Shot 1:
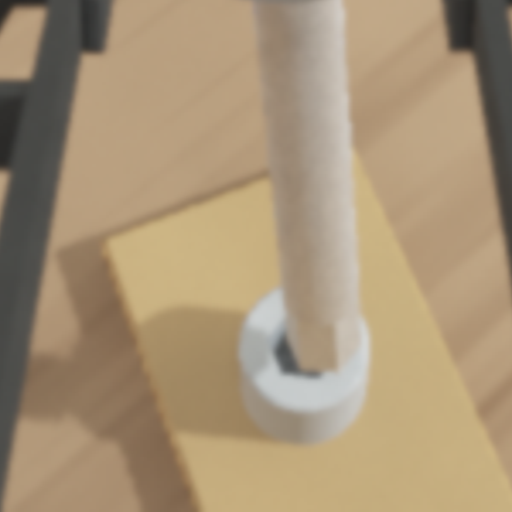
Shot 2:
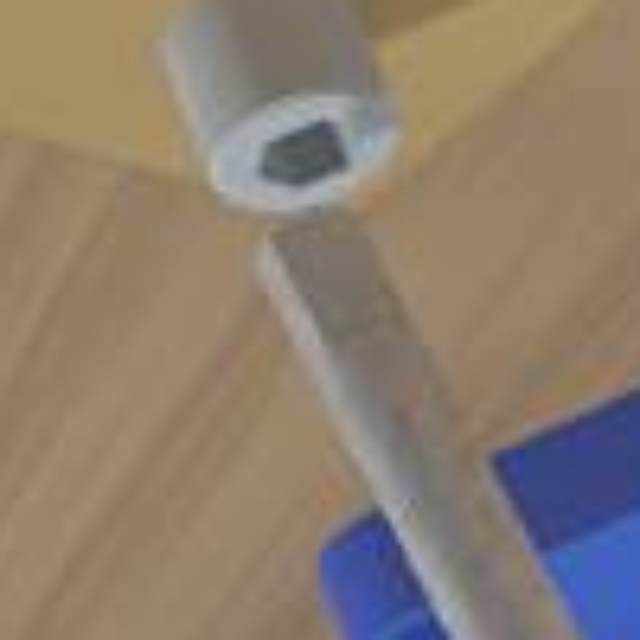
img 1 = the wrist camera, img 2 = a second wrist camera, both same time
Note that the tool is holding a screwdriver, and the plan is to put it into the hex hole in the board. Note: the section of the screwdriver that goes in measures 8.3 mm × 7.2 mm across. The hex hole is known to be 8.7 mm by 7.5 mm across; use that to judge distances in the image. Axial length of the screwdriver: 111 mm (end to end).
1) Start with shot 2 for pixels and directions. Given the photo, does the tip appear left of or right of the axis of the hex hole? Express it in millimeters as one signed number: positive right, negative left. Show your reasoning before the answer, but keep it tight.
Tip at [300, 230], hex hole at [309, 155]
Gap along the axis ≈ 6.7 mm
Pushed straight in, it lands at [269, 152]
Its miss has a component of 36.5 px left
Scale that way ≈ 13.66 px/mm
Offset = 36.5 / 13.66 = 2.7 mm
So: -2.7
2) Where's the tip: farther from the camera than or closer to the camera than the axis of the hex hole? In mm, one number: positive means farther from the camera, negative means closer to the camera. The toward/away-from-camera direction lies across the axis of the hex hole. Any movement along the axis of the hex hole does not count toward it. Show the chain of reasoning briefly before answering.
Shot 2: tip at [300, 230], hex hole at [309, 155]
Shot 1: tip at [324, 344], hex hole at [304, 344]
Let g be the gap along the axis, d the offset away from shot 2's camera, and s the offset to the right in shot 2
s ≈ -2.7 mm
In shot 2 it looks 4.7 mm out along the axis: 0.86 g + 0.52 d = 4.7
In shot 1 it looks 0.1 mm out along the axis: 0.37 g + 0.91 d + 0.18 s = 0.1
Solving: g = 6.7 mm, d = -2.1 mm
So: -2.1
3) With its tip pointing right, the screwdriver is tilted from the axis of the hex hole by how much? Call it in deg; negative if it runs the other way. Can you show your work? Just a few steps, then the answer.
Tip at [300, 230]
30 mm back along its center line: [493, 593]
If it were straight, that would be at [445, 593]
The difference has a component of 44.5 px right
At about 14.16 px/mm, that's 44.5 / 14.16 = 3.1 mm
Its rear end leans asin(3.1 / 30) = 6° that way, so its tip points left
So: -6
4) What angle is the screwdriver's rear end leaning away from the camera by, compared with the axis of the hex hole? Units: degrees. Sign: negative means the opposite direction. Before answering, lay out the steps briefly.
If it were straight, the screwdriver would be seen about 60° from end-on
It's seen about 70° from end-on
Its rear end leans 70 - 60 = 10° farther from the camera, so its tip points closer to the camera
So: 10
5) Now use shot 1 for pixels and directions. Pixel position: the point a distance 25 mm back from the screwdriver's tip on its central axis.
[313, 205]
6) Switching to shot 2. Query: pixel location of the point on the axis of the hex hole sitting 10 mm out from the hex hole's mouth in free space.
[355, 269]
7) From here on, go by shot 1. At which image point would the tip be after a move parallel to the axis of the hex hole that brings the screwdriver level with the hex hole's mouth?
[323, 367]
